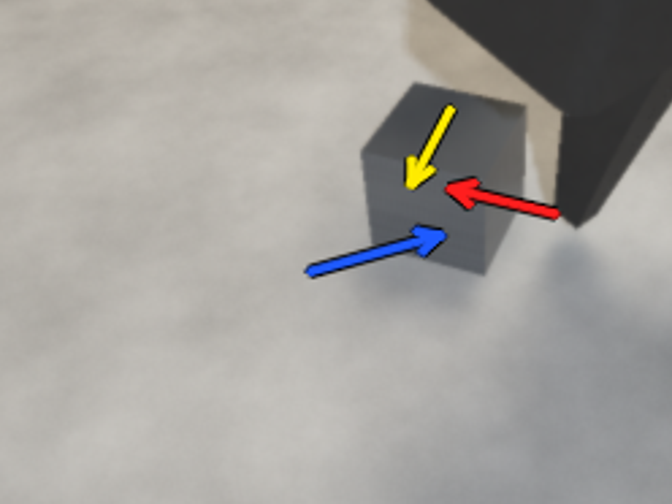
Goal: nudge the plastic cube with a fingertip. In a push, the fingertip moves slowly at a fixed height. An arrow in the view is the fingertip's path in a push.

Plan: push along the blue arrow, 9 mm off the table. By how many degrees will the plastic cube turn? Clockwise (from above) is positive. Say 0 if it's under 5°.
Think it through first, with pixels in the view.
The push goes from (310, 271) to (440, 235).
In the view, it goes mostly right.
The center of mass is at (448, 176). Projected to the push's height, it's at (449, 202).
The push's line passes below the center of mass.
Pushing right, below the center of mass, turns it counterclockwise.
Answer: -15
